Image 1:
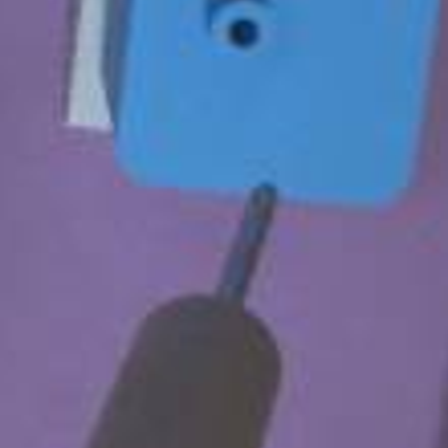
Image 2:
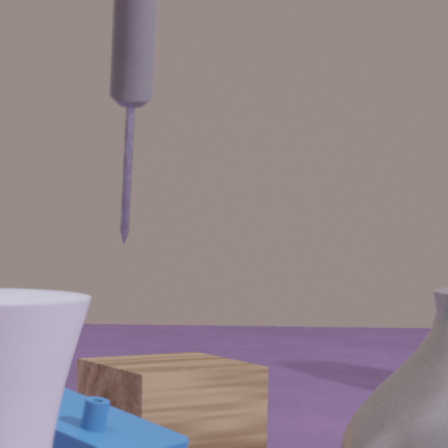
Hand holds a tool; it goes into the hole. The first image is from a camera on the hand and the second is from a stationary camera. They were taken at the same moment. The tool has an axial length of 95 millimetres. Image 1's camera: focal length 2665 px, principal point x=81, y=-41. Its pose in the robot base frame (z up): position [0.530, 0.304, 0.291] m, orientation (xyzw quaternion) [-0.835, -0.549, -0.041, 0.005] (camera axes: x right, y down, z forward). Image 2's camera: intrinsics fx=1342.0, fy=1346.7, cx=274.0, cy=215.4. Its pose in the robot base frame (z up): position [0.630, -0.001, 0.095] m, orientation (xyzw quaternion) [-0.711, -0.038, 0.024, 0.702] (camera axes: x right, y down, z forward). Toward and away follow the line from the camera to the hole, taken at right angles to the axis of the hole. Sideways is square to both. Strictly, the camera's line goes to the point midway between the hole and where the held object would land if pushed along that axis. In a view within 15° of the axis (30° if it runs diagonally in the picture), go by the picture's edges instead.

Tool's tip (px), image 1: x=269, y=183
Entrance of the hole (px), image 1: x=244, y=32
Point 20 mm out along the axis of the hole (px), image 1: x=269, y=92
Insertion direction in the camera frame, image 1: [-0.05, -0.23, 0.97]
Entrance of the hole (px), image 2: x=97, y=400
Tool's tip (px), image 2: x=124, y=243
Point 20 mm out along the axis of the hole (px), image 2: x=110, y=322
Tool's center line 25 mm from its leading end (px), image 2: x=128, y=145
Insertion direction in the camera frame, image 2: [-0.18, 0.98, 0.12]
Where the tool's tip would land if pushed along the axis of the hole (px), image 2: x=97, y=403
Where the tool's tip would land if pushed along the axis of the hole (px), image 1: x=218, y=49
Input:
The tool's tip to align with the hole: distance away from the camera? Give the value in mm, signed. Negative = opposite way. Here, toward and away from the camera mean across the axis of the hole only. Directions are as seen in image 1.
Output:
-0.5
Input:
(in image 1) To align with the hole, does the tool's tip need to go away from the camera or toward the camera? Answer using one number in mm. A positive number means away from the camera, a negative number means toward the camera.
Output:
-0.5
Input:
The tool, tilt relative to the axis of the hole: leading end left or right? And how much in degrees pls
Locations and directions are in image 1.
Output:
13 degrees right
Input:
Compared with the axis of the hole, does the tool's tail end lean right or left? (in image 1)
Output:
Left
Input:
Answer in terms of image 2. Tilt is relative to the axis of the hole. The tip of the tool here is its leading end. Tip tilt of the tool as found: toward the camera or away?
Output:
As found, the tip is tilted 12° away from the camera.
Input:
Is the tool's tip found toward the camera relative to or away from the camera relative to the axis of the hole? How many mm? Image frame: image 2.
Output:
2.9 mm toward
